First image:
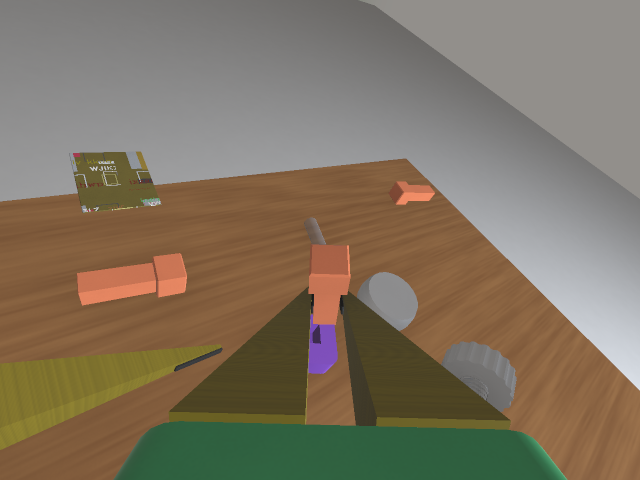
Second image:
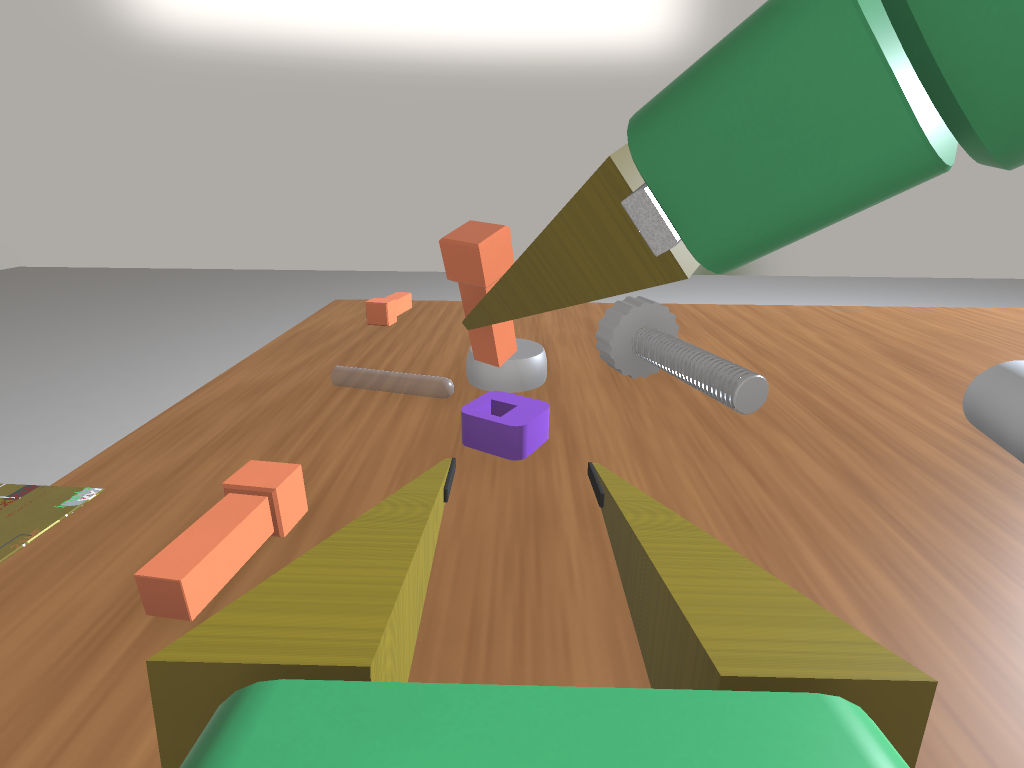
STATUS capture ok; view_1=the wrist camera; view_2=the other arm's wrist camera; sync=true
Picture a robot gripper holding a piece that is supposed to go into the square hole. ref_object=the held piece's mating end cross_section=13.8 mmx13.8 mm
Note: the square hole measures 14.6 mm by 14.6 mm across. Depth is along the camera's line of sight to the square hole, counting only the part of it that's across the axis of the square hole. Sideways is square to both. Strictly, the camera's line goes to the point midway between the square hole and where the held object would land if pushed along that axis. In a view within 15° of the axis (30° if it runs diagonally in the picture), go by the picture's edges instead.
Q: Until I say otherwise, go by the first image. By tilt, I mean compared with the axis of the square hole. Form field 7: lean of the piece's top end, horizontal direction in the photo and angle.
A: Left, 13.7°
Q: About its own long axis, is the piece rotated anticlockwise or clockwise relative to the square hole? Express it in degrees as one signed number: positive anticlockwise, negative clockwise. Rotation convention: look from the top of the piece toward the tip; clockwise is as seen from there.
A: -4.5
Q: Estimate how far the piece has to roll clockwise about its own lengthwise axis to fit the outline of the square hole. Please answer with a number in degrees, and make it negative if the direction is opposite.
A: -4.5
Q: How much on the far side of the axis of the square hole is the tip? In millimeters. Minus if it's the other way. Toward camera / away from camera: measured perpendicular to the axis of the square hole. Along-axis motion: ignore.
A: 0.8
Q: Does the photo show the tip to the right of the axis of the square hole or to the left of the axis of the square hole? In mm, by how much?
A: 0.5 mm right
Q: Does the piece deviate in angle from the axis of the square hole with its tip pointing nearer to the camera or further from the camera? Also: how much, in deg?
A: 12.9° further
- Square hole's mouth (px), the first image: (310, 332)
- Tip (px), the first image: (324, 314)
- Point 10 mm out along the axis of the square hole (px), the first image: (315, 325)
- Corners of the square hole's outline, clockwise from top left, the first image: (299, 321), (319, 323), (320, 343), (299, 341)
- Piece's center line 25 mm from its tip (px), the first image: (326, 293)
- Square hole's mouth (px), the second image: (495, 407)
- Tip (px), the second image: (495, 355)
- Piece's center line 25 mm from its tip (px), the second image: (487, 306)
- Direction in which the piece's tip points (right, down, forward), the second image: [0.13, 0.78, 0.62]
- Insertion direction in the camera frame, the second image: [-0.01, 0.93, 0.36]
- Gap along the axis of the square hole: 24.9 mm
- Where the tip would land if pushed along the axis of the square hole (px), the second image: (496, 406)
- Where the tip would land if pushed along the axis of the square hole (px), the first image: (311, 332)
